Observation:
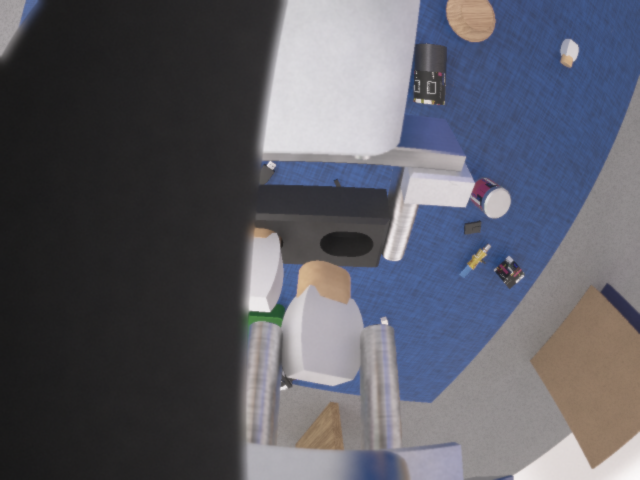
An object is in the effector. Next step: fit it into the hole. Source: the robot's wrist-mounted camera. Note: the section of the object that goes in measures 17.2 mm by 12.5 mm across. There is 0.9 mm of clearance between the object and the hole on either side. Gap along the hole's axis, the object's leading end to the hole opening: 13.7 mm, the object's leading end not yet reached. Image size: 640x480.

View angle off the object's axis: 57.3°
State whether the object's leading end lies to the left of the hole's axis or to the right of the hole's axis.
Left
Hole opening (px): (346, 244)
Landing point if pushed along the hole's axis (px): (326, 240)
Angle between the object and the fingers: 1.8°
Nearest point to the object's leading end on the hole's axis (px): (346, 277)
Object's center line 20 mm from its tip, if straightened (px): (322, 331)
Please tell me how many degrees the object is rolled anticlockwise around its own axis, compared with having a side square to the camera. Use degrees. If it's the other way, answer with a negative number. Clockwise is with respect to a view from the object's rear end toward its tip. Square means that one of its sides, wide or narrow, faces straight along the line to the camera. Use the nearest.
-30.6
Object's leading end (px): (325, 273)
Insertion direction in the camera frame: [0.05, -0.78, 0.62]
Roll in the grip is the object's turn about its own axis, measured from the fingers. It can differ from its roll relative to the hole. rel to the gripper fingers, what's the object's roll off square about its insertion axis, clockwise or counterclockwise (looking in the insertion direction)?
clockwise
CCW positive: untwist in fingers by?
+31.2°
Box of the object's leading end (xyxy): [300, 260, 348, 284]
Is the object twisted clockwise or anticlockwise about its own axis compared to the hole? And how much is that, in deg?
31.2° clockwise
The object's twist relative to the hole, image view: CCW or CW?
CW
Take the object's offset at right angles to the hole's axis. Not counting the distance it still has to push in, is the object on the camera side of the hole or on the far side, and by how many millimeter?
On the camera side, 2 mm.
